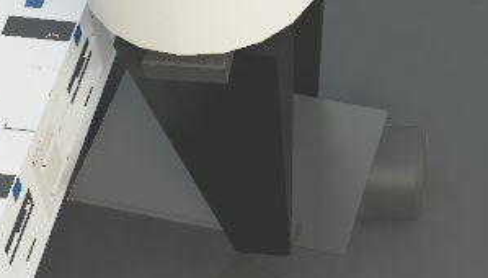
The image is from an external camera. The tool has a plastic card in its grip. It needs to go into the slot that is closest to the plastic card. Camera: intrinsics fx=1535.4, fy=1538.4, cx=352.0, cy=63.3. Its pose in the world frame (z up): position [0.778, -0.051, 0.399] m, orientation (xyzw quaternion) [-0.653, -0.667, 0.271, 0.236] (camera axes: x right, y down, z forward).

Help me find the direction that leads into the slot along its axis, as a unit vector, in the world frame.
[-0.13, -0.99, 0.00]
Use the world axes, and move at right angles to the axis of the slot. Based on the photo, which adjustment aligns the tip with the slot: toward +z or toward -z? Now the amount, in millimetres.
0.1 mm -z
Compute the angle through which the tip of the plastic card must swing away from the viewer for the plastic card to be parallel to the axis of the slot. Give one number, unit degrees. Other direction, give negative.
-3
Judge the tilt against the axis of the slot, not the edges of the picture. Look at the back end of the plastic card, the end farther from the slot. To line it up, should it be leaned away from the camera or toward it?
Away
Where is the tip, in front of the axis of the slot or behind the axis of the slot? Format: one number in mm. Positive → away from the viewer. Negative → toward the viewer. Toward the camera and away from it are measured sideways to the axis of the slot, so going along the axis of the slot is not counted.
+0.3
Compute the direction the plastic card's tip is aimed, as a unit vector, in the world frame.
[-0.22, -0.98, 0.01]
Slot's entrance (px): x=77, y=129
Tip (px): x=99, y=129
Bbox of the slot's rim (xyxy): [49, 59, 102, 203]
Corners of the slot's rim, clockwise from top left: x=101, y=59, x=102, y=65, x=51, y=203, x=49, y=197
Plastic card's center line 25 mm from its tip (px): x=175, y=144
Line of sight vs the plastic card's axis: 70 deg
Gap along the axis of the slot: 6.9 mm
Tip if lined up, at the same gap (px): x=98, y=131
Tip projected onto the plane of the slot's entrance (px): x=77, y=127
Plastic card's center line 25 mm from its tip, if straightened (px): x=177, y=138
